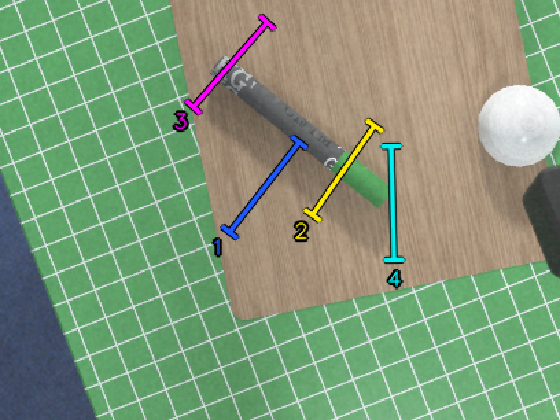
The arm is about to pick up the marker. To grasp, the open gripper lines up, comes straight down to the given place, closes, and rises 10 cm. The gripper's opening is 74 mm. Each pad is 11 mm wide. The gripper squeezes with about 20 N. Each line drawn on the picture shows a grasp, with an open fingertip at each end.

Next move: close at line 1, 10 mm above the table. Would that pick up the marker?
No
